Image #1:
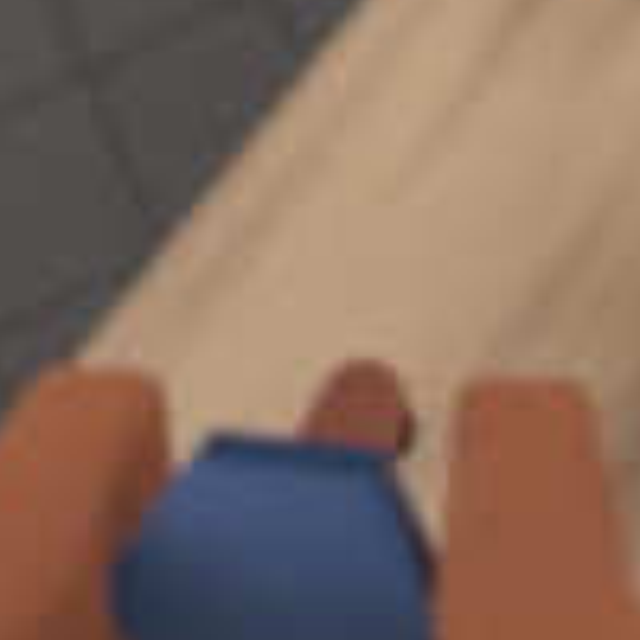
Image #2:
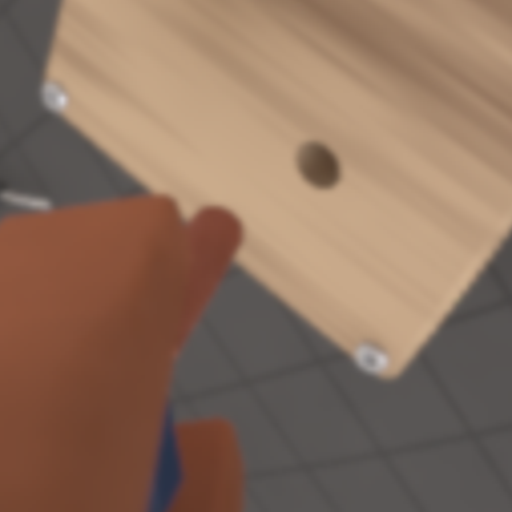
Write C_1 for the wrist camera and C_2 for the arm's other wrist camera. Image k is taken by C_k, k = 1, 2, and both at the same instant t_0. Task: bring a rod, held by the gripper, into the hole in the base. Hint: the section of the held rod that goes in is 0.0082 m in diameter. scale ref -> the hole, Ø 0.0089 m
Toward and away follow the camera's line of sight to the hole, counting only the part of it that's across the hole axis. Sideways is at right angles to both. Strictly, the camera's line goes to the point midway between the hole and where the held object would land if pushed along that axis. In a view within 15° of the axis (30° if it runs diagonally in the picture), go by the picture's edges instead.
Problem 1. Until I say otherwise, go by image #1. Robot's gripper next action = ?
Tilt the rod's back end 21° toward the top of the picture, pivoting on its tip. Shift the rod 1.8 mm left and 1.0 mm toward the bottom of the picture. Then push it straight in.
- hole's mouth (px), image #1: (377, 428)
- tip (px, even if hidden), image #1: (365, 396)
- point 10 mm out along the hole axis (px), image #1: (365, 420)
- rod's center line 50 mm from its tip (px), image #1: (279, 598)
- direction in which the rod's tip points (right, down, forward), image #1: [0.06, -0.01, 1.00]
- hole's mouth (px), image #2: (317, 165)
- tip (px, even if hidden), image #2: (219, 226)
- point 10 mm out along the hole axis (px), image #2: (283, 193)
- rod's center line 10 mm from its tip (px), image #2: (197, 260)
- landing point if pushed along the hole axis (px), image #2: (310, 155)
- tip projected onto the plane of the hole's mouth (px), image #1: (394, 419)
